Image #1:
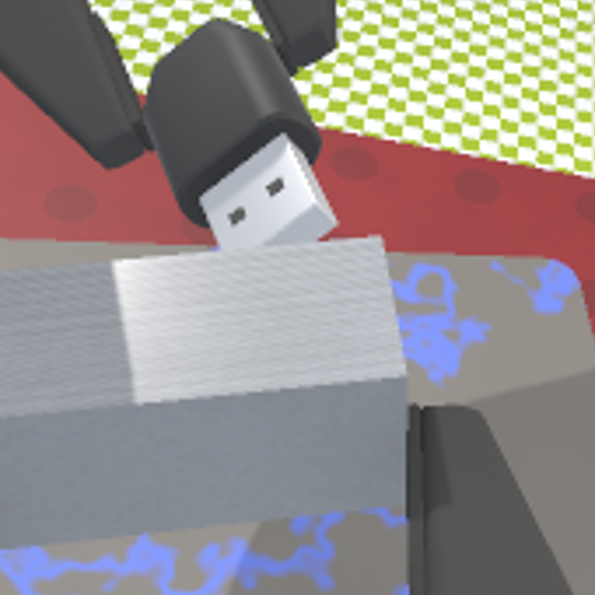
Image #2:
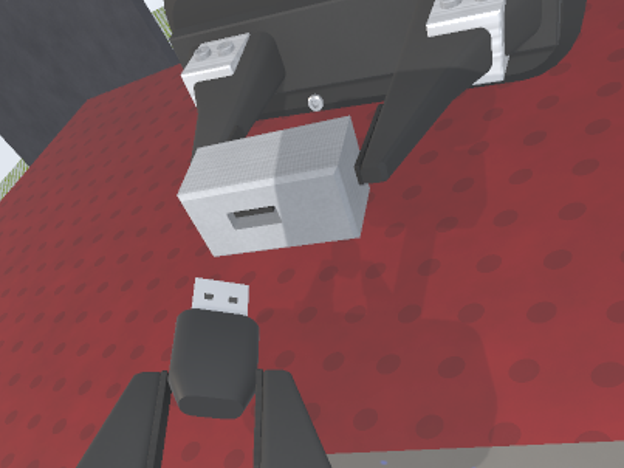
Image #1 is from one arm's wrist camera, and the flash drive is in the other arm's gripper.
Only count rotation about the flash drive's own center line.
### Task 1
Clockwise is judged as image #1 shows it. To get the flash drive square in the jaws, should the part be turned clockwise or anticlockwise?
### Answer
clockwise

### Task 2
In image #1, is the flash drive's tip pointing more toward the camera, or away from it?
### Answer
toward

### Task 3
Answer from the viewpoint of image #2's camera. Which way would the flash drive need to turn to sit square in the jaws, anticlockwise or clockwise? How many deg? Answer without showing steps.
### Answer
12 deg anticlockwise

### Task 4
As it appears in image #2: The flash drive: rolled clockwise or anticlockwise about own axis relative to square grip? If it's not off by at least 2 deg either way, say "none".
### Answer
clockwise
